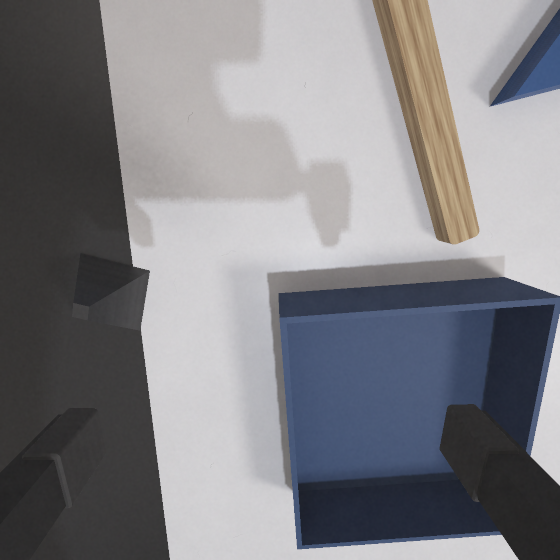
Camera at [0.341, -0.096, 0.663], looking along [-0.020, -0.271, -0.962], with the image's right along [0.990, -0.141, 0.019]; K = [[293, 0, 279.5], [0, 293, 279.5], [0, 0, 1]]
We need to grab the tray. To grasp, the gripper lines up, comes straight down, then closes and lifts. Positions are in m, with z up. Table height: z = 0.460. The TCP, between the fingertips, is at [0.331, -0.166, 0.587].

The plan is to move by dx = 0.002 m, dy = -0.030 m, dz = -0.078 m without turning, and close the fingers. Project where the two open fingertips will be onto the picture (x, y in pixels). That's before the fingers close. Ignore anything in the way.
[195, 371] and [373, 370]

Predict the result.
The fingers miss it, and close on air.
